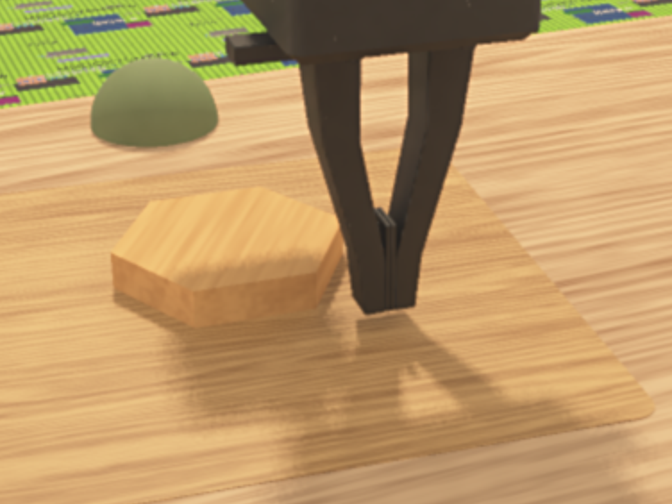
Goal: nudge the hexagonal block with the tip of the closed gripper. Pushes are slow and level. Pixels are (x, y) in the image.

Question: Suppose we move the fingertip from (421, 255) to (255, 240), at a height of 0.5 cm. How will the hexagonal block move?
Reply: It slides, and turns counterclockwise by about 30° (seen from above).
